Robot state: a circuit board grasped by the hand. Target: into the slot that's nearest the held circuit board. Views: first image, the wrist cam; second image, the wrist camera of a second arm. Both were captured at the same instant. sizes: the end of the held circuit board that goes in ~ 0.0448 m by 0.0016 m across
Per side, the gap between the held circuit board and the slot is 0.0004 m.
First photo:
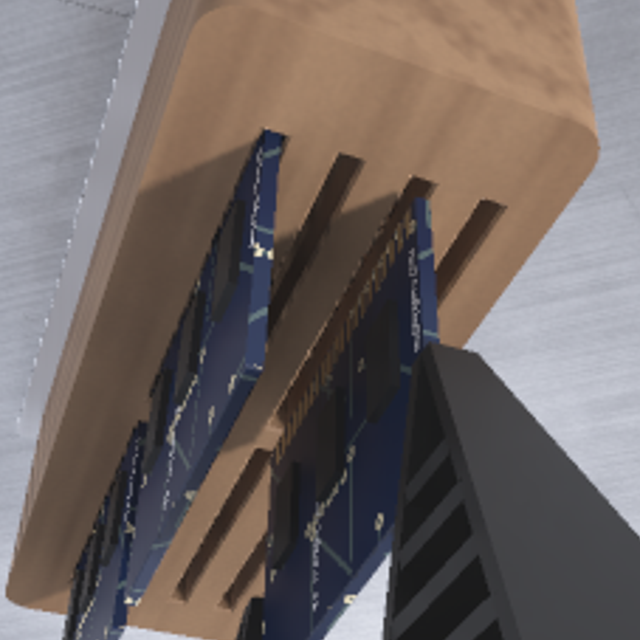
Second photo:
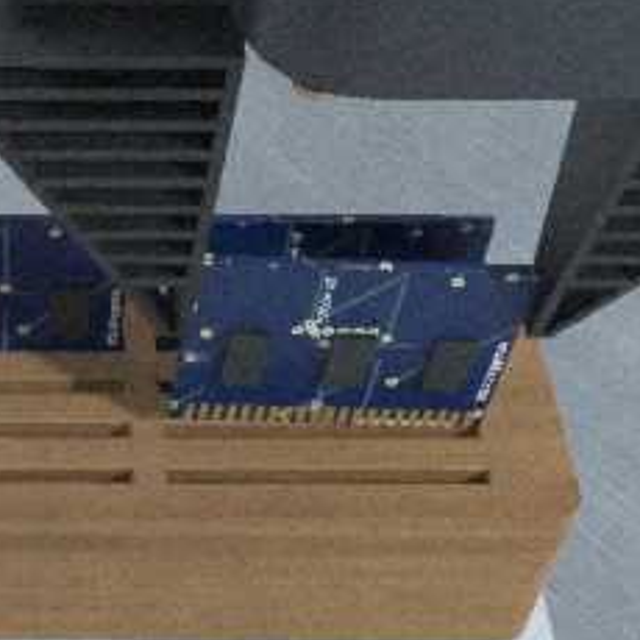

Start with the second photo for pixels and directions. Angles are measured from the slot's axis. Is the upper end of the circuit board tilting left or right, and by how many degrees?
Right, 2 degrees
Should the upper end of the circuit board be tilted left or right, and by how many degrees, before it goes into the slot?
Left, 2 degrees
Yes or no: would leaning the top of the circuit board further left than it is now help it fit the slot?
yes
